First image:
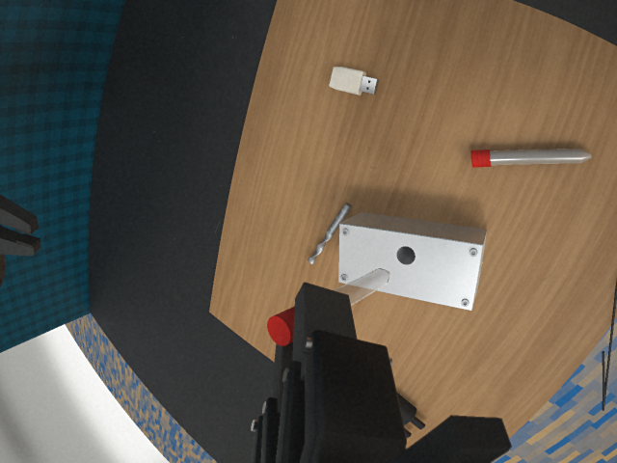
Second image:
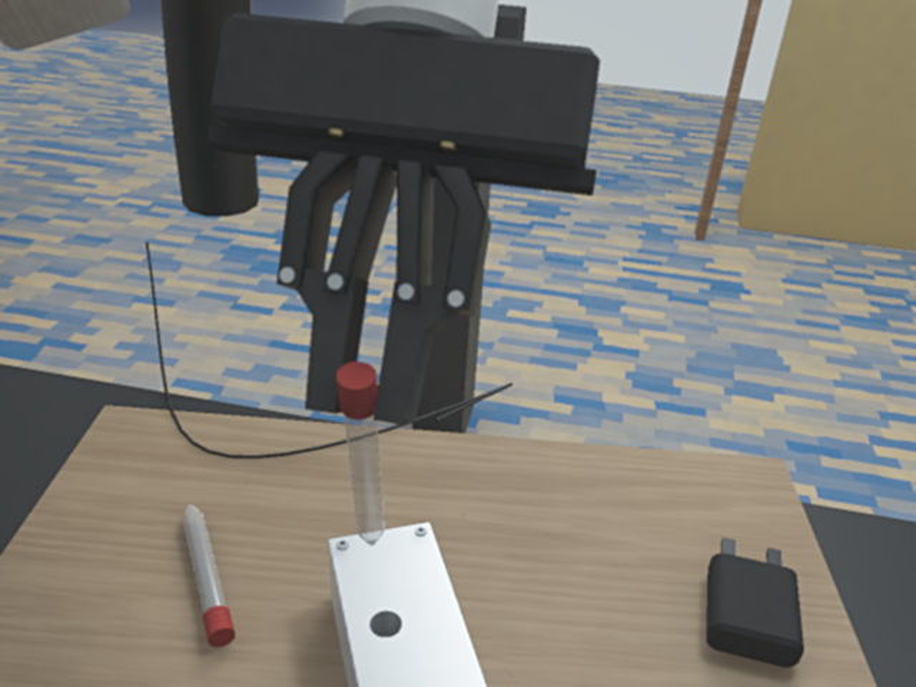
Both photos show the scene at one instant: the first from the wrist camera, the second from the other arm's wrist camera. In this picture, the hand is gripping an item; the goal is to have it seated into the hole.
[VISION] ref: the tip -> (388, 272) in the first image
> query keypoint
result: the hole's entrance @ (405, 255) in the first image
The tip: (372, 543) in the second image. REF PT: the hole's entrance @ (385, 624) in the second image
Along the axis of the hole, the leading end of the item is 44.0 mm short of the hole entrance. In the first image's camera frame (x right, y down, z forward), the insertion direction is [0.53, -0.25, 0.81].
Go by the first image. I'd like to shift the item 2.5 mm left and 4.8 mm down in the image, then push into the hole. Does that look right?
No. Swing the item's back end 8° right and 4° down in the image, pivoting on its tip. Then make that move, and push it straight in.
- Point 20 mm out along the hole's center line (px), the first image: (396, 265)
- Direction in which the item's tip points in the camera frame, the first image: [0.64, -0.16, 0.75]
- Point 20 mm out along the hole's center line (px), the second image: (386, 590)
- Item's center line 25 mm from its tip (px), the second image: (368, 501)
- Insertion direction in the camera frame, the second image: [-0.05, 0.83, 0.56]
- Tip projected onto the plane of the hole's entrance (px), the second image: (372, 621)
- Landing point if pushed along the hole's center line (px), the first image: (410, 249)
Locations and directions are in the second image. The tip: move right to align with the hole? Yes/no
Yes
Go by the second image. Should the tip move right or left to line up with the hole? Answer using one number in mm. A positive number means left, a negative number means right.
-5.2
